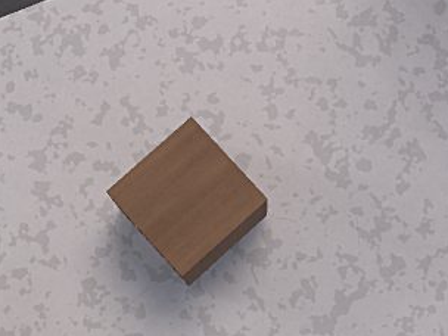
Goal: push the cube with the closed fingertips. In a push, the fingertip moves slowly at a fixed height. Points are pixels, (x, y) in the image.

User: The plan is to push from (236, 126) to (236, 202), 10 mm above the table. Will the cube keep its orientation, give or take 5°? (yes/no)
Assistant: no
